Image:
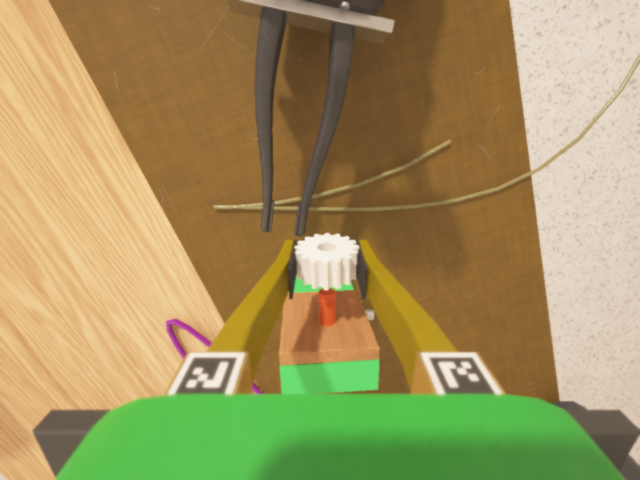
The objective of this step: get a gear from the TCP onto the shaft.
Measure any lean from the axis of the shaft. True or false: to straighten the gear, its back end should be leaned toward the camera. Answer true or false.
false
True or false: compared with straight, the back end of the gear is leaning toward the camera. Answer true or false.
true
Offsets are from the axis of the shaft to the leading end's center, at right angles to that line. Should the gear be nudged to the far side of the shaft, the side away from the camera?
Yes
